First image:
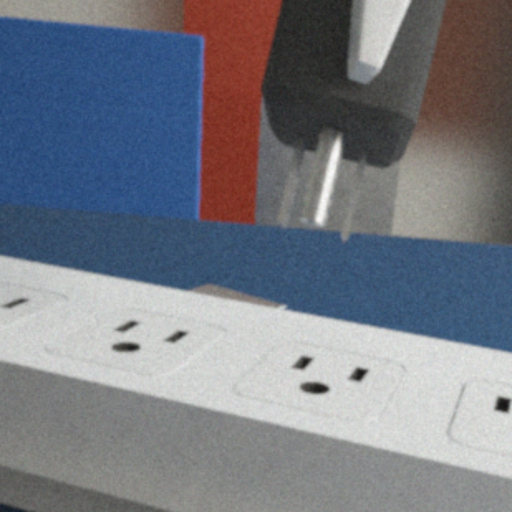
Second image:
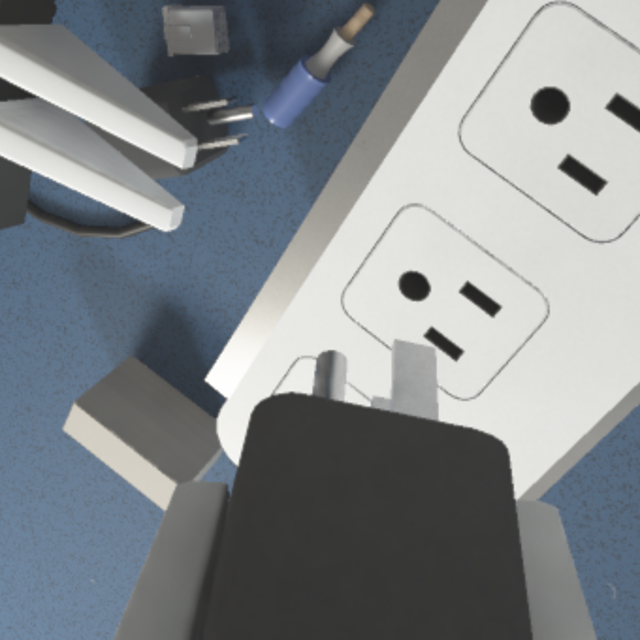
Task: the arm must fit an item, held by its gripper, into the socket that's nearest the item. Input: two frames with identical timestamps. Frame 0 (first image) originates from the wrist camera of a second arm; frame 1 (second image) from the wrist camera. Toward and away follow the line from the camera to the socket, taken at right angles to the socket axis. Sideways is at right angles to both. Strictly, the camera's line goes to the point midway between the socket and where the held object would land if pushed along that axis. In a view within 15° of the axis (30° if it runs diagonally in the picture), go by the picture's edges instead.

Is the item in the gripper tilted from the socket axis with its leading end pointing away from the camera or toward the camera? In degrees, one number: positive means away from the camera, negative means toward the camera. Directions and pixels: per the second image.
-3.5

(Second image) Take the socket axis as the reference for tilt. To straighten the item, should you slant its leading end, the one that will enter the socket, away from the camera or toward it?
away

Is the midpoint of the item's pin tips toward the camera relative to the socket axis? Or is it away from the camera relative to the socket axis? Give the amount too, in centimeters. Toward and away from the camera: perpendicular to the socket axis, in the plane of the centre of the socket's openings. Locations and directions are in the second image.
Toward, 0.41 cm

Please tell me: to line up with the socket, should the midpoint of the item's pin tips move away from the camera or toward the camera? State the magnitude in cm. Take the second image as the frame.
Away, 0.41 cm

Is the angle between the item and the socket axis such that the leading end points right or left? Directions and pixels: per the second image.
Left

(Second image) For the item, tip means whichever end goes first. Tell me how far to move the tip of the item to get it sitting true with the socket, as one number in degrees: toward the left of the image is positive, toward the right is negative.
-23.0°

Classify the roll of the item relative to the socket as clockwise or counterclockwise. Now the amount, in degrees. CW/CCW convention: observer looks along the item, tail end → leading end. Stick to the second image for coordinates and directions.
Counterclockwise, 14.2°

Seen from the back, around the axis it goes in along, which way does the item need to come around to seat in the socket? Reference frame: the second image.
Clockwise

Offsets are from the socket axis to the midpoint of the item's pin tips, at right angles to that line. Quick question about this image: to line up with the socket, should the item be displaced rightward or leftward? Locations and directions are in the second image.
It should be displaced rightward.

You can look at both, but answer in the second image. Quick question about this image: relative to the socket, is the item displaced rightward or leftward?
It's displaced leftward.
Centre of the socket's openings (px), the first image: (323, 377)
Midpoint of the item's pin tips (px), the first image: (312, 229)
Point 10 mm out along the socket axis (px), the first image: (327, 333)
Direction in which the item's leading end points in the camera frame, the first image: [-0.23, 0.97, -0.01]
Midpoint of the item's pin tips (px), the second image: (369, 366)
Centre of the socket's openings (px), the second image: (439, 305)
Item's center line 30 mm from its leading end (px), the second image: (360, 550)
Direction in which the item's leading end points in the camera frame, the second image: [0.05, -0.56, 0.83]
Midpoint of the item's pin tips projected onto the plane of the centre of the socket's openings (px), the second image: (432, 277)
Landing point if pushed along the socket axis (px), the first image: (299, 380)

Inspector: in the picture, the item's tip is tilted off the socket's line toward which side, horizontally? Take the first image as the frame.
Left

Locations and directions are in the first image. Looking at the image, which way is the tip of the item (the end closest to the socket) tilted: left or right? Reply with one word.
left

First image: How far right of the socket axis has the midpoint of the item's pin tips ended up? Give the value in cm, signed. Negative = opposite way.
-0.49

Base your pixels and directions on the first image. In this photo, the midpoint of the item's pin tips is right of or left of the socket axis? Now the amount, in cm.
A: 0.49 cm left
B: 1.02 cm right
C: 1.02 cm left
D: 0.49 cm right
A
